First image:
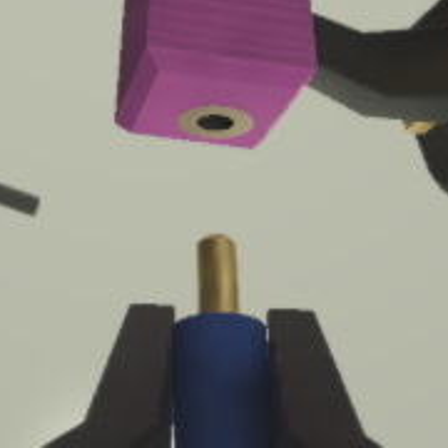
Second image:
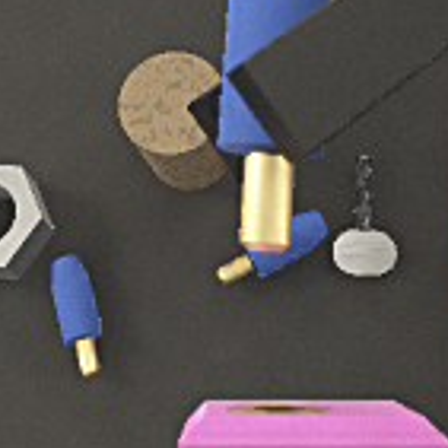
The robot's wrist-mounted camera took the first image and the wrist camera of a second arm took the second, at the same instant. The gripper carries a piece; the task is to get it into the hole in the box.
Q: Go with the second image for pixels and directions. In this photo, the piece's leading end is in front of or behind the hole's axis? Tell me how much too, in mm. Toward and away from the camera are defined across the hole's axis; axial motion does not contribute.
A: in front, 0.4 mm
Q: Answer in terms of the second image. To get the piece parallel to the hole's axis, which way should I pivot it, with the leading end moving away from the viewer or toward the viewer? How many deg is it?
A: toward, 1 degree
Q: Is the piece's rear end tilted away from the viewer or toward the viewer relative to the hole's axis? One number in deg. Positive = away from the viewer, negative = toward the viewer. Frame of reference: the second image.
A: -1
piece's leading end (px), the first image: (216, 239)
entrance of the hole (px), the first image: (215, 122)
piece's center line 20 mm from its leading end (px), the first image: (222, 410)
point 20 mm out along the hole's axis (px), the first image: (216, 265)
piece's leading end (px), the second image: (264, 251)
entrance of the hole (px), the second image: (278, 409)
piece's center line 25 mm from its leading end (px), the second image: (278, 30)
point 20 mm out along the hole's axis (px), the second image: (276, 216)
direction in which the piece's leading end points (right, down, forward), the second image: [-0.07, 0.96, -0.27]
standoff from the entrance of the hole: 16.2 mm
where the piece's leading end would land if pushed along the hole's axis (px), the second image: (265, 409)
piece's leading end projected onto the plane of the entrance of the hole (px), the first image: (215, 126)
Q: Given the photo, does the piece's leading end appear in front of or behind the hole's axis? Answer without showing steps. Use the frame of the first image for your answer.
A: behind
